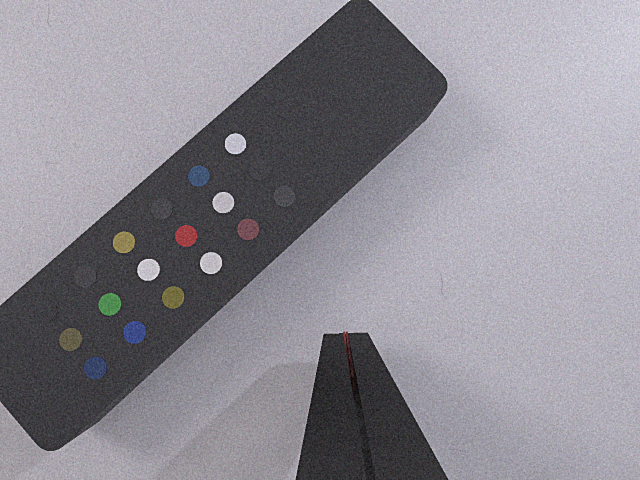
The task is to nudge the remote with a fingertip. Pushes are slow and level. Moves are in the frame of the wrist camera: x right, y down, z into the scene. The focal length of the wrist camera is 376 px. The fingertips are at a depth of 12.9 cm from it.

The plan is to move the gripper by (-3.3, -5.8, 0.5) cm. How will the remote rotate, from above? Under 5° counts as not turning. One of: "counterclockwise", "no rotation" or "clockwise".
counterclockwise

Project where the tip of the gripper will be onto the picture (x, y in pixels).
(251, 177)

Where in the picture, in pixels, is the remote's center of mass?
(221, 215)

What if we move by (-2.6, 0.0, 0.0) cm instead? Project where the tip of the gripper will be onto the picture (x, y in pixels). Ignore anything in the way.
(270, 345)
